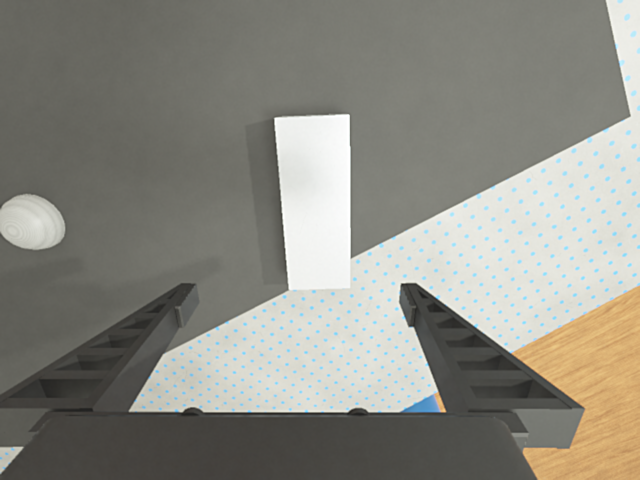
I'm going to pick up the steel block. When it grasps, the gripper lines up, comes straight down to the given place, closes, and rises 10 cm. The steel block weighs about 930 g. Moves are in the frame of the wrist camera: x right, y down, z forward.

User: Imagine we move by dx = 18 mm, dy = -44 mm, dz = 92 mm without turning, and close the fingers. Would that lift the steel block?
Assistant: Yes.
